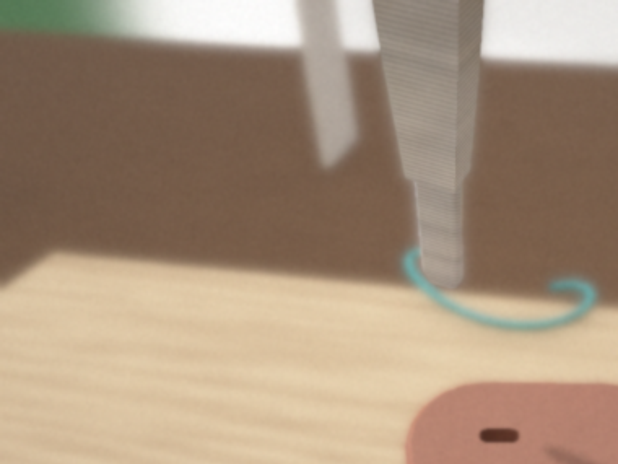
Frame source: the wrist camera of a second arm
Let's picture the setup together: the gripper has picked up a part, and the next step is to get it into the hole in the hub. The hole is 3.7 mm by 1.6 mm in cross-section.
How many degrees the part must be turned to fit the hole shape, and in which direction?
23° counterclockwise
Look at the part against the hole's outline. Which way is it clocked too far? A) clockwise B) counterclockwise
A
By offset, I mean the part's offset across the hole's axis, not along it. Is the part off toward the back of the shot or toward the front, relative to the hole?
Toward the back
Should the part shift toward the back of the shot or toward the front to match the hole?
Toward the front
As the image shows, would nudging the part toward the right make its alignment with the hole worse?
No
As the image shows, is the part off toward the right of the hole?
No
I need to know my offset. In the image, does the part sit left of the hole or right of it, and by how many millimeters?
Left of it, 4.6 mm
